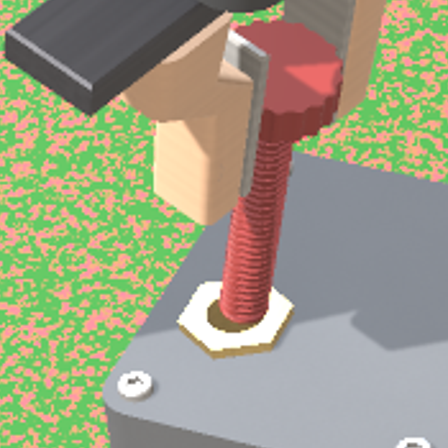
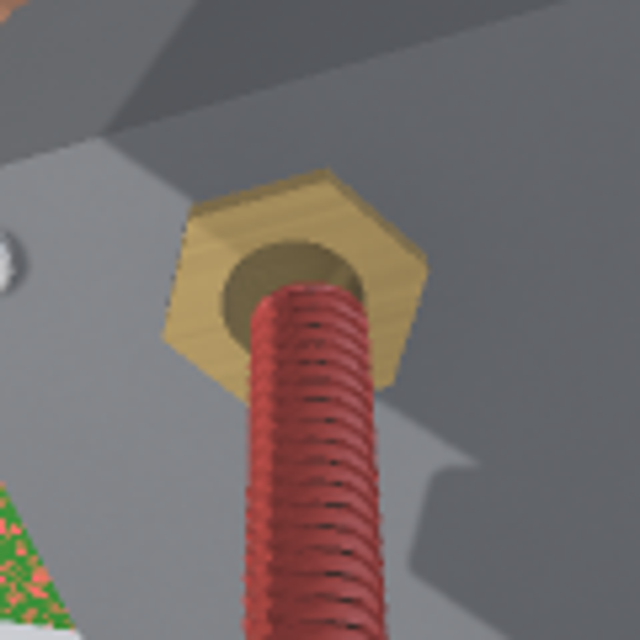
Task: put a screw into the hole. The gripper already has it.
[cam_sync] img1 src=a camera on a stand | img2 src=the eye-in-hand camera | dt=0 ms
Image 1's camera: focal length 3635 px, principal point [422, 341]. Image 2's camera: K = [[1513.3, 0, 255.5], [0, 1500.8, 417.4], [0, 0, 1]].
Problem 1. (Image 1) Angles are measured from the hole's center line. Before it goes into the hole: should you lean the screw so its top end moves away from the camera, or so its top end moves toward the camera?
away
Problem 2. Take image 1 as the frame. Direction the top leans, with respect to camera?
Toward the camera.
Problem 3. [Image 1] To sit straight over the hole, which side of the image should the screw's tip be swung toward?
Right
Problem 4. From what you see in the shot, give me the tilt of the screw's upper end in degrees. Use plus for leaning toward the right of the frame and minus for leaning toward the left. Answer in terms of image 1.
10°
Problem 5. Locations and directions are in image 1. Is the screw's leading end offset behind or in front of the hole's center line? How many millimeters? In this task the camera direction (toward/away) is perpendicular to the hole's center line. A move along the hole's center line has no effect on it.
0 mm
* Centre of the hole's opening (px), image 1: [235, 312]
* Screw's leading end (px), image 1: [243, 306]
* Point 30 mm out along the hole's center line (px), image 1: [218, 166]
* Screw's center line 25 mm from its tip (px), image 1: [258, 201]
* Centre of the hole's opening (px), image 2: [293, 305]
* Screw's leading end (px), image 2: [309, 323]
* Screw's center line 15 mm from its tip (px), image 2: [312, 496]
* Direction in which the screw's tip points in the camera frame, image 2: [0.01, -0.73, 0.69]
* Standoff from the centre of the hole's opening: 1 mm
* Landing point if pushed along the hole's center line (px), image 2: [309, 315]
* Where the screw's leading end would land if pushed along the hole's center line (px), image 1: [243, 311]
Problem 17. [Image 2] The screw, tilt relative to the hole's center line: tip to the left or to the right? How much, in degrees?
0°
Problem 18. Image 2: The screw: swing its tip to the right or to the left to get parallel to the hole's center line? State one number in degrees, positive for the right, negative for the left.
0
